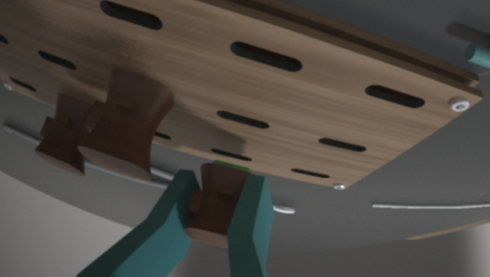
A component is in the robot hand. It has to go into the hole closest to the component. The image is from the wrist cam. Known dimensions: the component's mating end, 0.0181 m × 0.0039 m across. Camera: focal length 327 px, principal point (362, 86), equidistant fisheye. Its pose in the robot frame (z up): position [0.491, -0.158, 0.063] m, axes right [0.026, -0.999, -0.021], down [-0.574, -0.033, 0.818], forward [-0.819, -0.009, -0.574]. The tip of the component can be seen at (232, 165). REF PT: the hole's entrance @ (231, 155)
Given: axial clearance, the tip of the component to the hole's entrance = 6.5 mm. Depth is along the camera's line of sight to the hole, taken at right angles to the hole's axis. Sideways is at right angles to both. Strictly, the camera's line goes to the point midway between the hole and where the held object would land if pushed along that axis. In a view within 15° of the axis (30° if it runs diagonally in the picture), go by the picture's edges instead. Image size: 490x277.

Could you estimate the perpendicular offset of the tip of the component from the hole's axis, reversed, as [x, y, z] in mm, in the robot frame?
[-3.8, 3.2, 0.0]
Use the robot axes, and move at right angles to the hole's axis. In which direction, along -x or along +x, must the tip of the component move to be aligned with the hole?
-x
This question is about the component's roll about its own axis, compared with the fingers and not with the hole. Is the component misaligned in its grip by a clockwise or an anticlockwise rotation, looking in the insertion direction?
Clockwise
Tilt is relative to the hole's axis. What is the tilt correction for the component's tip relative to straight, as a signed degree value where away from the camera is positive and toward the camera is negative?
-10°
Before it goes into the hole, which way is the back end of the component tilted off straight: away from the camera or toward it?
The back end is tilted 10° toward the camera.
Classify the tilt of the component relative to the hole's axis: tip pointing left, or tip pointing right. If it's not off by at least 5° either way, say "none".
none
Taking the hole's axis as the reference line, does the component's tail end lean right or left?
left
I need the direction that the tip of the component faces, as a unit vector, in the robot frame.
[-0.16, 0.04, -0.99]
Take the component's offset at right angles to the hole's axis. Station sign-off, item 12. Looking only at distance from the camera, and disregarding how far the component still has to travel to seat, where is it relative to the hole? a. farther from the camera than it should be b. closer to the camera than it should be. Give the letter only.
b
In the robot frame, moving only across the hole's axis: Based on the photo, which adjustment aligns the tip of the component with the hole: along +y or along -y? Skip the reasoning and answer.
+y
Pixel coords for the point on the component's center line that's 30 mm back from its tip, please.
(219, 227)
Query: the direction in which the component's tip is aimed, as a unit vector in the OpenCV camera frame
[-0.02, -0.71, 0.70]
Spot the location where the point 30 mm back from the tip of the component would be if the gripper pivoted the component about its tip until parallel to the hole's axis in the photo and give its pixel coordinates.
(220, 230)
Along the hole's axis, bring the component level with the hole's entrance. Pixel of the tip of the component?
(234, 152)
